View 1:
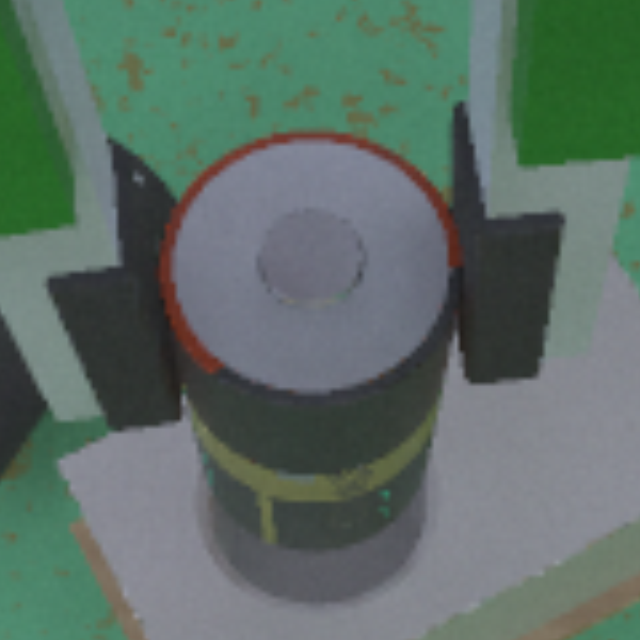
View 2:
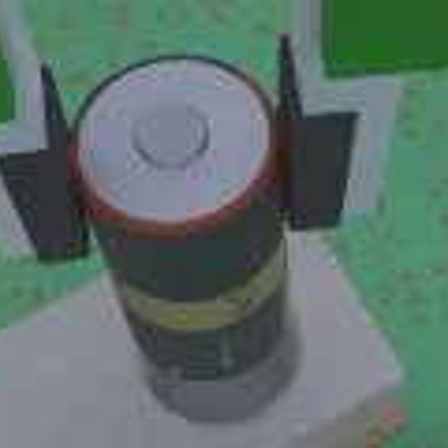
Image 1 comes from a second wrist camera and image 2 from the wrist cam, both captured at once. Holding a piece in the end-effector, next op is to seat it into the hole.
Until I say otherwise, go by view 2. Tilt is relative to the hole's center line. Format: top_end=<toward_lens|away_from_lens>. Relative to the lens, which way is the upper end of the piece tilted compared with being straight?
top_end=away_from_lens
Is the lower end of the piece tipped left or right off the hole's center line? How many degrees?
Right, 3 deg
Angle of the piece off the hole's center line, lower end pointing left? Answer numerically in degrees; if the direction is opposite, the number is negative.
-3
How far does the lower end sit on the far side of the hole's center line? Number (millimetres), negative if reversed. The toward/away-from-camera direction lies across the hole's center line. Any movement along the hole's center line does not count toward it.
1
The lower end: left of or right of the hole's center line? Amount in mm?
Left, 1 mm
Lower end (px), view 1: [314, 440]
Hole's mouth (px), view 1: [317, 495]
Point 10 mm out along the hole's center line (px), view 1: [312, 466]
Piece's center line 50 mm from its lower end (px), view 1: [311, 262]
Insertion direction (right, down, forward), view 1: [0.05, 0.23, 0.97]
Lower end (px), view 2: [208, 306]
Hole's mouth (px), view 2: [216, 347]
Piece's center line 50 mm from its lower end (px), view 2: [172, 137]
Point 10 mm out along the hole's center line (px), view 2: [215, 329]
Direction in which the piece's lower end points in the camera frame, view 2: [0.10, 0.30, 0.95]
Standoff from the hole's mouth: 20 mm
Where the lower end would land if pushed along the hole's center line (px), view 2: [212, 344]
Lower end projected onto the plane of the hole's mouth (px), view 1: [323, 499]
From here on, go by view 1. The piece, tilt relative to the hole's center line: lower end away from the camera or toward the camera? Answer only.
Away
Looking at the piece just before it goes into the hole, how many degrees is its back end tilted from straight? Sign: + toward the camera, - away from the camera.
+5°
